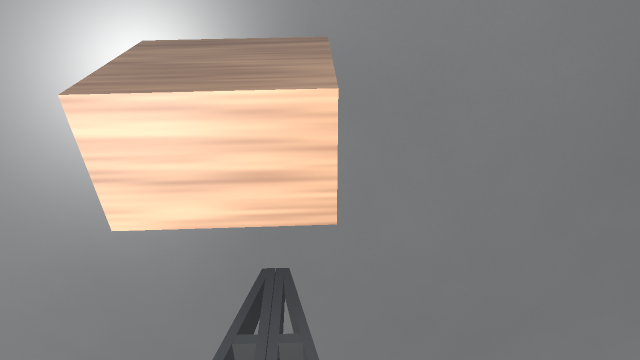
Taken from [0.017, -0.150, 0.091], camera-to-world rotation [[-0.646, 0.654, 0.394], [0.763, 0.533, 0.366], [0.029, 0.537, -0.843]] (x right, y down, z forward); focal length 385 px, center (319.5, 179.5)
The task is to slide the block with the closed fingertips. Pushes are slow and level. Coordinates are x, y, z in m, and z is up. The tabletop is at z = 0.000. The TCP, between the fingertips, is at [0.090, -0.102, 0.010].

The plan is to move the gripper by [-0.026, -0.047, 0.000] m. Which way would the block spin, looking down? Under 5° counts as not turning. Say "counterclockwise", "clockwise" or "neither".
clockwise

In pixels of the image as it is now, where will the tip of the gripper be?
[176, 123]

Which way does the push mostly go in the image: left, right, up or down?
up

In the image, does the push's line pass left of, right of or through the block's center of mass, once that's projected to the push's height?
Left of it

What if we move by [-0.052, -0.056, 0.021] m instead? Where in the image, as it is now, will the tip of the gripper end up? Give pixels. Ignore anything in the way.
[174, 22]

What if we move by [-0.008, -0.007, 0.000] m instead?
[274, 250]

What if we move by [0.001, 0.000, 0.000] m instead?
[275, 278]

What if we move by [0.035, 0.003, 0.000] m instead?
[220, 339]
